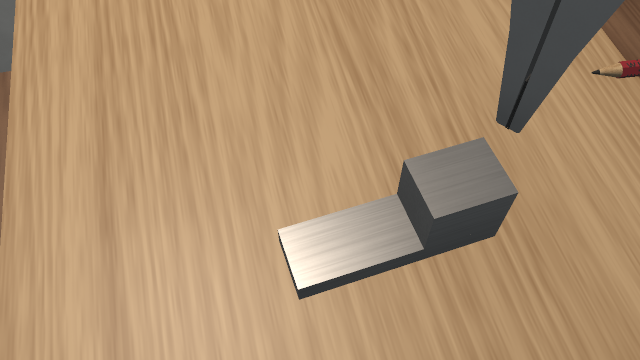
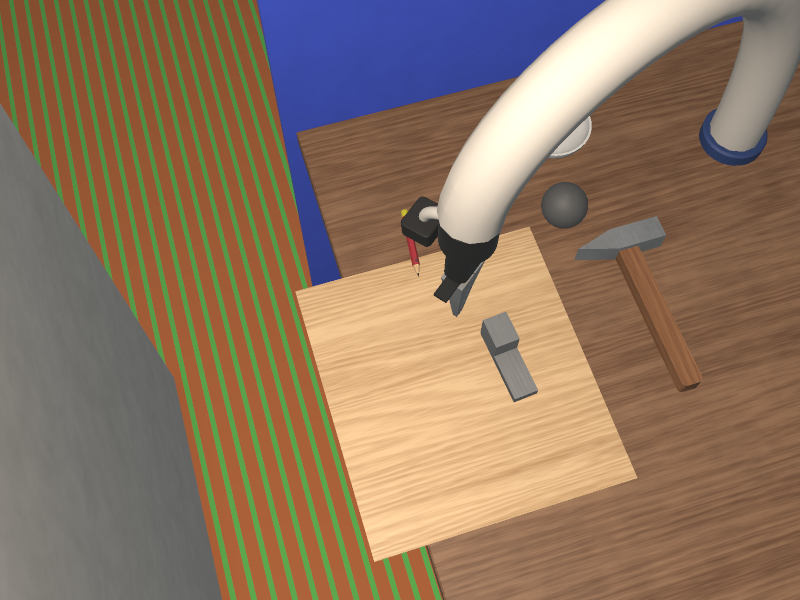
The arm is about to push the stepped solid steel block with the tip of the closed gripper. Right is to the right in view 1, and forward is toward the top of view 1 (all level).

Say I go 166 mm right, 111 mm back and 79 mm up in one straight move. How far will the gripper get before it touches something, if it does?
All the way
